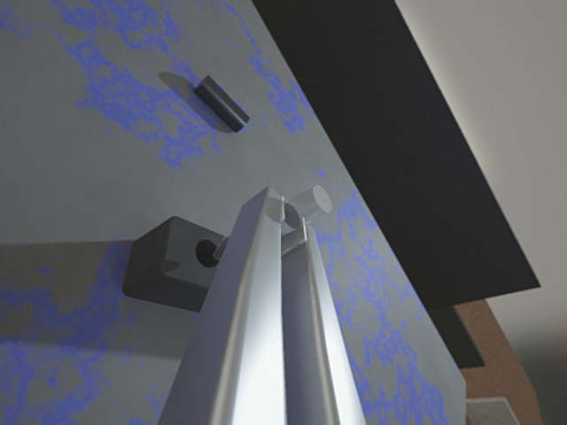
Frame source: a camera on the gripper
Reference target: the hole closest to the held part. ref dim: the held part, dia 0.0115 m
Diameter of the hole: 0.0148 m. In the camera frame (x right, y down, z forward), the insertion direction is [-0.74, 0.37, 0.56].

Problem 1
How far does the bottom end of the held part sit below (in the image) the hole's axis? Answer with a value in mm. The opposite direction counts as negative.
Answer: 2.7
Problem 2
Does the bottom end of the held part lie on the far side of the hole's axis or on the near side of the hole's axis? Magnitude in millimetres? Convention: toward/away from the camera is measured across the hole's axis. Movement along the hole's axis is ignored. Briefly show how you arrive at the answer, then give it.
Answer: Tip at (215, 256), hole at (207, 253)
Gap along the axis ≈ 8.5 mm
Pushed straight in, it lands at (204, 261)
Its miss has a component of 6.2 px to the near side
Scale that way ≈ 1.59 px/mm
Offset = 6.2 / 1.59 = 3.9 mm
So: near side, 3.9 mm
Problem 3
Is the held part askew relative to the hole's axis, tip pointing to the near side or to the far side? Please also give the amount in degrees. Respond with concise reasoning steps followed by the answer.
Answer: If it were straight, the held part would be seen about 42° from end-on
It's seen about 44° from end-on
Its tail end leans 44 - 42 = 2° to the far side, so its tip points to the near side
So: near side, 2°
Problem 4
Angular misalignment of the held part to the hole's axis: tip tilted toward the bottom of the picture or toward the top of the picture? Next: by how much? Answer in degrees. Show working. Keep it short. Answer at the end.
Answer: Tip at (215, 256)
50 mm back along its center line: (295, 213)
If it were straight, that would be at (295, 218)
The difference has a component of 4.6 px toward the top of the picture
At about 2.55 px/mm, that's 4.6 / 2.55 = 1.8 mm
Its tail end leans asin(1.8 / 50) = 2° that way, so its tip points toward the bottom of the picture
So: down, 2°
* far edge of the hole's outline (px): (218, 248)
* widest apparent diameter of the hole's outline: 30 px
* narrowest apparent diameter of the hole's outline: 23 px
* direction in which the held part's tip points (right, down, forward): [-0.74, 0.41, 0.54]
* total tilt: 3°
